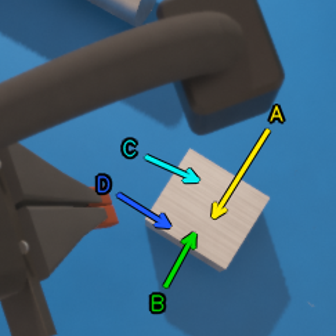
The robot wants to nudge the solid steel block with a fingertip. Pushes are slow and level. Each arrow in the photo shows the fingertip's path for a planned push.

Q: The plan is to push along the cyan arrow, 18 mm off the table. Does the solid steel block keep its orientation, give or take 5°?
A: No
